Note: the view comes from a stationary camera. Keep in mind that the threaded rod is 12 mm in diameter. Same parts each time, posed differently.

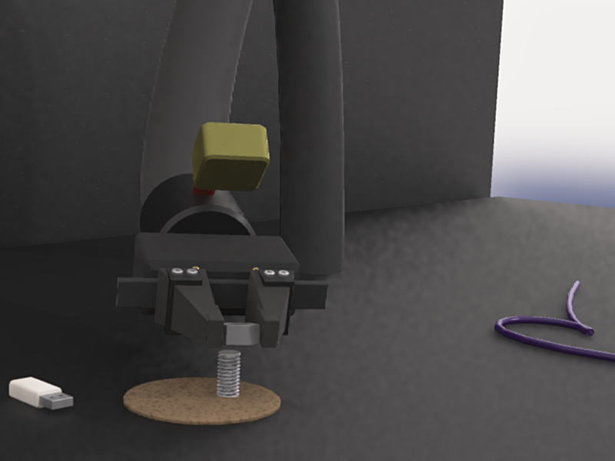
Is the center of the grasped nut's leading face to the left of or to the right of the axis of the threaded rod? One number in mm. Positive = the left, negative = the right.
-4.5

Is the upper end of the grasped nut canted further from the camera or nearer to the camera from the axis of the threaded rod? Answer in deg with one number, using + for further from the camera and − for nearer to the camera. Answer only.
+7.9

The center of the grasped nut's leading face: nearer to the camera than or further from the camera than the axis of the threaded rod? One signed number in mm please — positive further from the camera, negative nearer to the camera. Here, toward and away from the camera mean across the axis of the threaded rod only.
-0.4
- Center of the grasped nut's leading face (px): (238, 343)

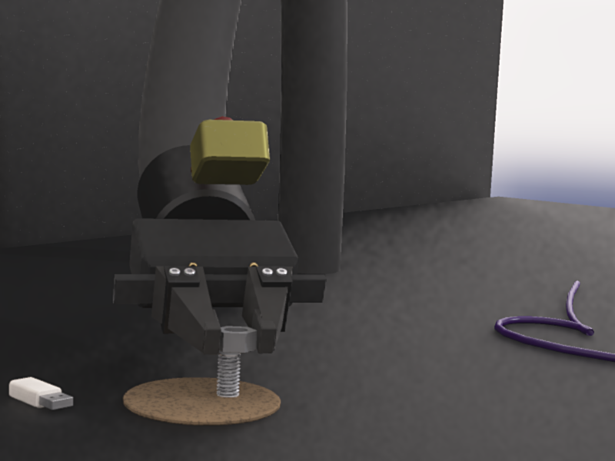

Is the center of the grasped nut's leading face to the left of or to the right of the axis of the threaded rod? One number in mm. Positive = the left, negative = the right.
-2.9

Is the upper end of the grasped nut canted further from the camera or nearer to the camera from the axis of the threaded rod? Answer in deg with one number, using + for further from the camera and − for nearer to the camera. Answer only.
+2.1

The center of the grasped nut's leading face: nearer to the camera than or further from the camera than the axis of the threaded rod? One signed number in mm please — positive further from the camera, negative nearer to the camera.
-0.7
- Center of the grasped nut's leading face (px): (235, 349)

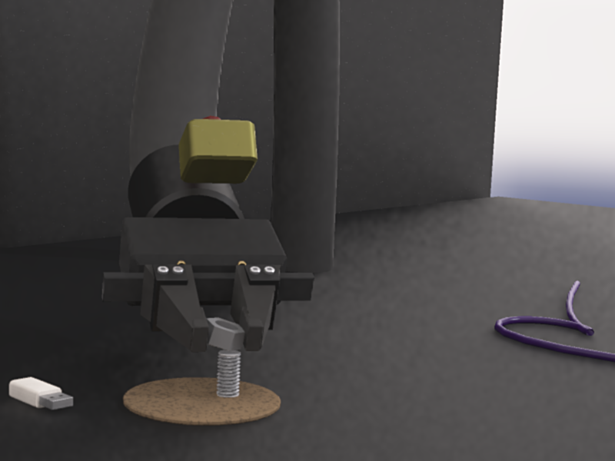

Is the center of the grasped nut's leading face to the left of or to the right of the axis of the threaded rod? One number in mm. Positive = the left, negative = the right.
+4.9

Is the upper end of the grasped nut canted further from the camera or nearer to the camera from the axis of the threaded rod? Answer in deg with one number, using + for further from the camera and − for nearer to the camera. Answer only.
-3.0

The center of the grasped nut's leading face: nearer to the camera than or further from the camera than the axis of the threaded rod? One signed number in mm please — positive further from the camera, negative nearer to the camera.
+4.7
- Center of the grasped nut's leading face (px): (220, 343)

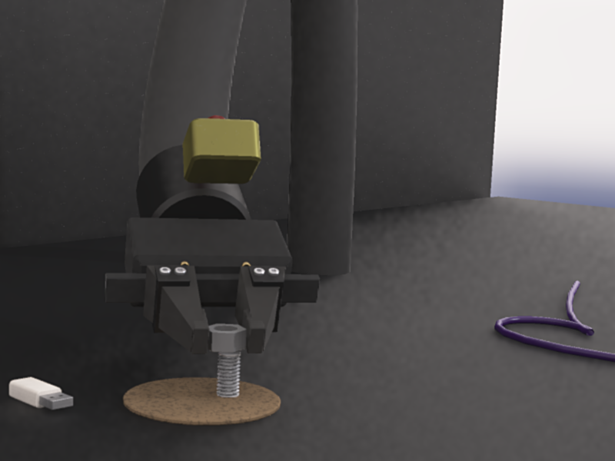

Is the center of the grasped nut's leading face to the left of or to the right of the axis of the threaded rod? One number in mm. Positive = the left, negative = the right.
+2.5

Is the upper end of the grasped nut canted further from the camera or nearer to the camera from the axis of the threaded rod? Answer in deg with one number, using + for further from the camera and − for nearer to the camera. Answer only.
-1.3

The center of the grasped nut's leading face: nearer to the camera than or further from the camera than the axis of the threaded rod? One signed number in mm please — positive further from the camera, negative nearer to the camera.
-2.8
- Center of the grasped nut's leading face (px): (224, 347)

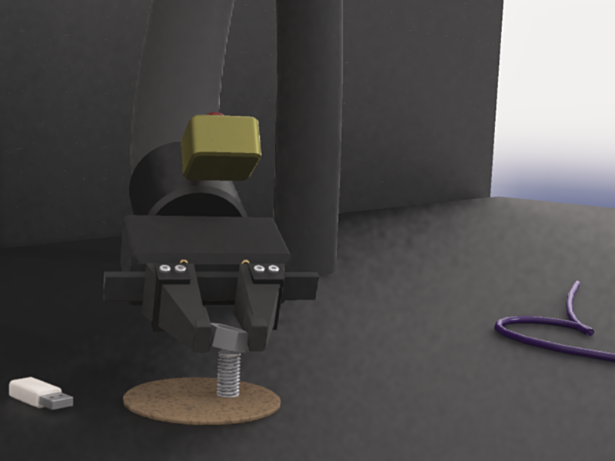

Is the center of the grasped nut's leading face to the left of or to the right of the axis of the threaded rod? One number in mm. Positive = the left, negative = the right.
+2.9

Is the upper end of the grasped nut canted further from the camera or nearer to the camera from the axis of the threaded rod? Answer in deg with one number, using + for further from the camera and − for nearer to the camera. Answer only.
+6.2

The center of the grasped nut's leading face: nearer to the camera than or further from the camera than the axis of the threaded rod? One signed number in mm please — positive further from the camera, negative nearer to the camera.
-7.4
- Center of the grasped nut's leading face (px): (224, 347)
